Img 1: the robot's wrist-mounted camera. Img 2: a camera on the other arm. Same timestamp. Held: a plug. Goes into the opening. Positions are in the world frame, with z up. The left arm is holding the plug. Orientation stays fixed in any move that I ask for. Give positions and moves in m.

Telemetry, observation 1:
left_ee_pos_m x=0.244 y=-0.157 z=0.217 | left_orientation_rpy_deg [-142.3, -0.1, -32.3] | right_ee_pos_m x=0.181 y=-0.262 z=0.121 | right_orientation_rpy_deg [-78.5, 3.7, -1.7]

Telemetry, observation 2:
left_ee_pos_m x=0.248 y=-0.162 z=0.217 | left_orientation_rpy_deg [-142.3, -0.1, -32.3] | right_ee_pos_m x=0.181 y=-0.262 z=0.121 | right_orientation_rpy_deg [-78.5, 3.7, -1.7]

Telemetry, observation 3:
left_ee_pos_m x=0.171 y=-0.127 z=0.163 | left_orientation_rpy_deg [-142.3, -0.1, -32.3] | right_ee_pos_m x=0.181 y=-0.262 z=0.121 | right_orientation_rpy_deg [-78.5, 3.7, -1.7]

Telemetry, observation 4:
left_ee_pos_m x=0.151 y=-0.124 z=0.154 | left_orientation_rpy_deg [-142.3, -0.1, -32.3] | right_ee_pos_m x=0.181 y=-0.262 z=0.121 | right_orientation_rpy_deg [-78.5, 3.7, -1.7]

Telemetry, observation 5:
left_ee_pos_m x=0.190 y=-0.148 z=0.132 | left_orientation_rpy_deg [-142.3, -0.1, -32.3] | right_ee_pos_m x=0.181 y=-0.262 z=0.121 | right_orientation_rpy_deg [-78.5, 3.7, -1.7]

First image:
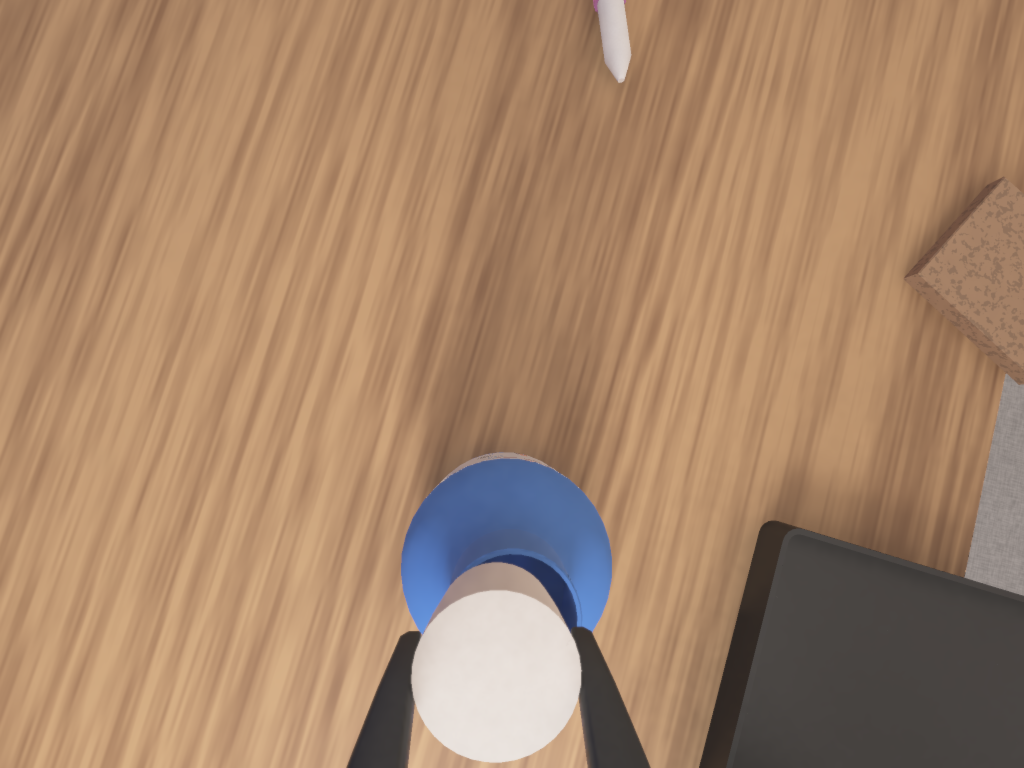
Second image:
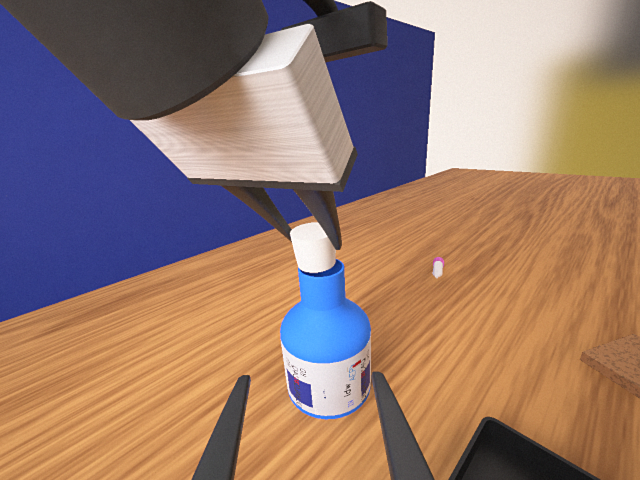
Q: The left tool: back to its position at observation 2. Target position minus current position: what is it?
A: x=0.058 y=-0.014 z=0.085

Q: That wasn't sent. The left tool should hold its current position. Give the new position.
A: x=0.190 y=-0.148 z=0.132
